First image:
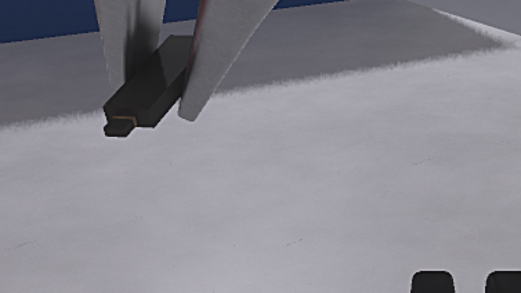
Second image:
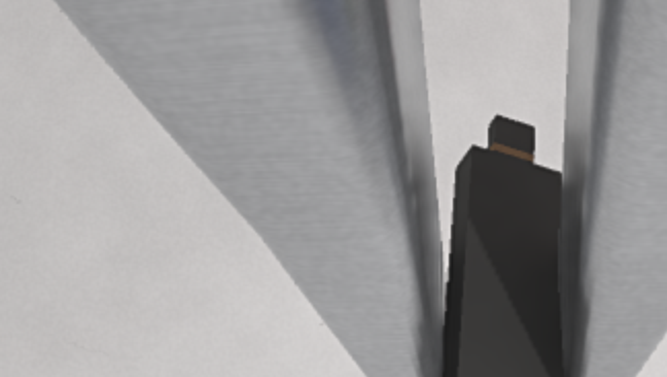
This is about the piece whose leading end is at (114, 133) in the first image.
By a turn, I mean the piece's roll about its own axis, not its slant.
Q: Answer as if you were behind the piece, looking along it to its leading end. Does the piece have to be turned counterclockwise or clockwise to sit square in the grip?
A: Counterclockwise
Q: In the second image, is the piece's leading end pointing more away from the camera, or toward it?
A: Away
